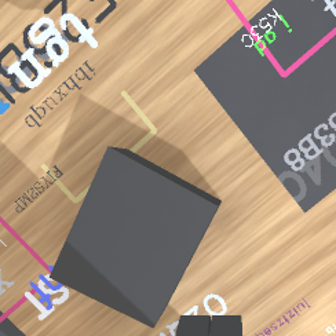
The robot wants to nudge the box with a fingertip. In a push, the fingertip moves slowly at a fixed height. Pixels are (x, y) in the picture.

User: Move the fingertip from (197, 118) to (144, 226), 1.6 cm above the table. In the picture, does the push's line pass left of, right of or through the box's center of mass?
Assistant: Through it

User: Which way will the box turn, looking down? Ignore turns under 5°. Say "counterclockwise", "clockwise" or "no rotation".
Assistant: no rotation
